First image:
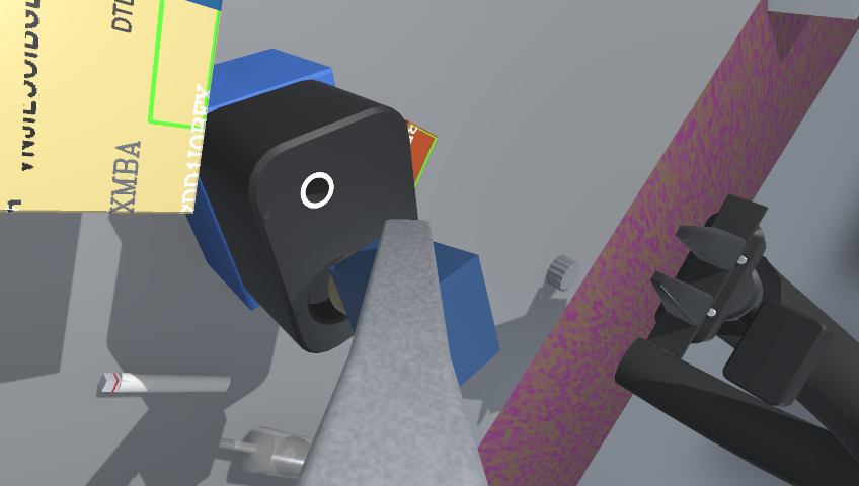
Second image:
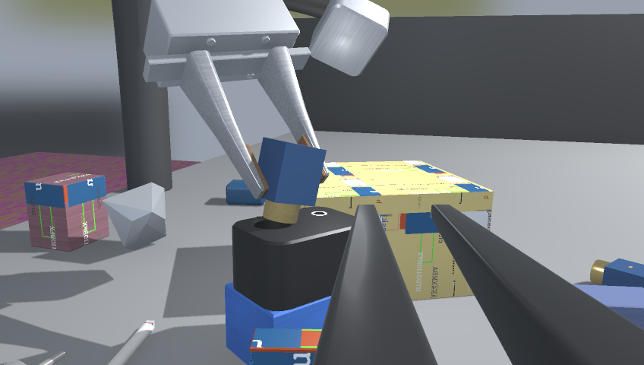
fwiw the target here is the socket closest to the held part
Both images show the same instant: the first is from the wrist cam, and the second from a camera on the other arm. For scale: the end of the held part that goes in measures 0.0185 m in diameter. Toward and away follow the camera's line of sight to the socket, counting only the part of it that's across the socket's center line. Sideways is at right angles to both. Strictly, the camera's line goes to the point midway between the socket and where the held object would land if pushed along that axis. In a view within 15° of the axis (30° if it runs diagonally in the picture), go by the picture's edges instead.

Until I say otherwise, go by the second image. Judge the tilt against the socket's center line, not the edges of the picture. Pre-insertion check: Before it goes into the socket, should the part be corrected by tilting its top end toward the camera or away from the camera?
Its top end should be tilted 7° toward the camera.

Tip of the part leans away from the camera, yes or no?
No

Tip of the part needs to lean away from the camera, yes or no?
Yes

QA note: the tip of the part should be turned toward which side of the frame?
Right

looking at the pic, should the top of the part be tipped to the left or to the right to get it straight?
left

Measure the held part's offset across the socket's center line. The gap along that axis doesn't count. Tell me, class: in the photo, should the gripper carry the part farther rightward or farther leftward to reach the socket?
It should carry it farther leftward.

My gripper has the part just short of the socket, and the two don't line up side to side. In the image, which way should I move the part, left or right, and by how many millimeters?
Left, 4.0 mm

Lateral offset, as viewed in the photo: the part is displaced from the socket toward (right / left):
Right

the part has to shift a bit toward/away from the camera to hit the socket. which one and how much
away, 1.8 mm

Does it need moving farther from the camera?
Yes.
